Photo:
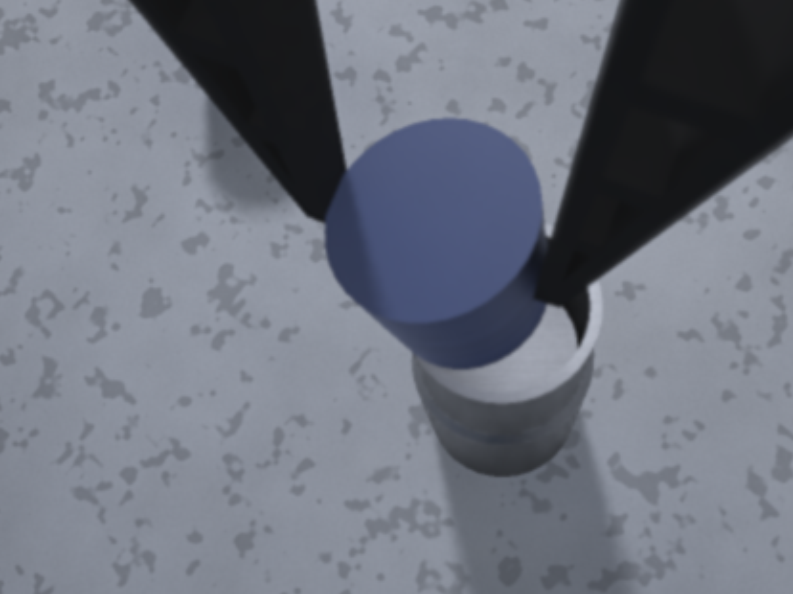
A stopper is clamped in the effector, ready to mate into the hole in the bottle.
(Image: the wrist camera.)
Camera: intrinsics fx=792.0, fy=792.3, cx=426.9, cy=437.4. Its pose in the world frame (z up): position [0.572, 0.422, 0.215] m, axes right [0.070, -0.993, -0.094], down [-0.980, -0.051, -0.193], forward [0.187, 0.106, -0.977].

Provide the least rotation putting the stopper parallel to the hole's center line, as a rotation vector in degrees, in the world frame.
[10, -3, 0]

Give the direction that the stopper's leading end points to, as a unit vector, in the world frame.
[-0.05, -0.17, -0.98]

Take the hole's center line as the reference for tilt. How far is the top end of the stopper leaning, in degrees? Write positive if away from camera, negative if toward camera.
+4°

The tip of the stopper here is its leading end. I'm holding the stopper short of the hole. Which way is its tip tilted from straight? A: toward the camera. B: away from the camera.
A

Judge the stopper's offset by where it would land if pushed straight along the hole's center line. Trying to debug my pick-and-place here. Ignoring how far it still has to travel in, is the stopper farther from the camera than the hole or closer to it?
Farther

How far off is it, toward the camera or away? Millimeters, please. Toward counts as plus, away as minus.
-1.7 mm

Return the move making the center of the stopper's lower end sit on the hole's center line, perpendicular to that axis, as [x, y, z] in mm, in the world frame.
[-1.0, -6.1, 0.0]

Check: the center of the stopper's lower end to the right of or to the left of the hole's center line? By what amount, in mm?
Left, 5.9 mm

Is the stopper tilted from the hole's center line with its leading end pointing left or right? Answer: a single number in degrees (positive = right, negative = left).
9

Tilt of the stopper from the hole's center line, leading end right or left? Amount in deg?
Right, 9°

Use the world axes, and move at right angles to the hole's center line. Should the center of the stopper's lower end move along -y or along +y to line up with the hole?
-y

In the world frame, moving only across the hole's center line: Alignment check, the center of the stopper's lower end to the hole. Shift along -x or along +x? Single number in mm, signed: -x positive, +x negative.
1.0
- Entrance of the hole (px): x=501, y=306
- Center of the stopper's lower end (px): x=467, y=292
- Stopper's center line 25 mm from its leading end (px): x=431, y=221
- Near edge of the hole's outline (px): x=507, y=391
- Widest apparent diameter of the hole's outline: 177 px
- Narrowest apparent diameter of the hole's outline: 166 px
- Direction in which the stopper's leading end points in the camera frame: [0.26, 0.25, 0.93]
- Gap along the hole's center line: 4.1 mm
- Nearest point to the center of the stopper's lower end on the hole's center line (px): x=501, y=298
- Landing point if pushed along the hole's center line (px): x=468, y=300
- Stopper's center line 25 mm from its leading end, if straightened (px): x=459, y=228
